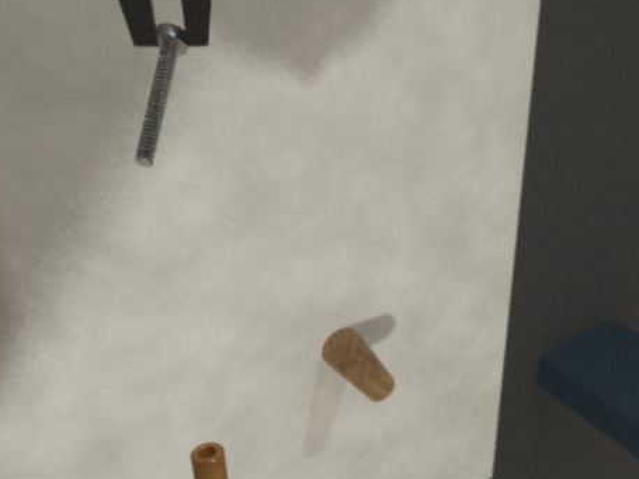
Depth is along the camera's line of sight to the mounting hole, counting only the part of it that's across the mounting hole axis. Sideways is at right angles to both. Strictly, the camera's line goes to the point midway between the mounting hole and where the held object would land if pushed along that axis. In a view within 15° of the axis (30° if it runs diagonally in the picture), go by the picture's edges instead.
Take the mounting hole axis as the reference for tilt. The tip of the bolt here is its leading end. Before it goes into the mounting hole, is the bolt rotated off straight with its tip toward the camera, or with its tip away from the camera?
It's rotated with its tip toward the camera.

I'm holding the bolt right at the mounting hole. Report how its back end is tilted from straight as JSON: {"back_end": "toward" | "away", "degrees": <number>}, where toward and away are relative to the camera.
{"back_end": "away", "degrees": 29}

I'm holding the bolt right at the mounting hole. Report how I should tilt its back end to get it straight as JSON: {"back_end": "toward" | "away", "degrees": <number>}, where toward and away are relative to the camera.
{"back_end": "toward", "degrees": 29}

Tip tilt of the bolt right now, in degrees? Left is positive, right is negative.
+20°

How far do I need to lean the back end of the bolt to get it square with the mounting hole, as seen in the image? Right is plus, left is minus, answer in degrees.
-20°

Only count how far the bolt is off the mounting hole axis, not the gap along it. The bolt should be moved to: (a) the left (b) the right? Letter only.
b
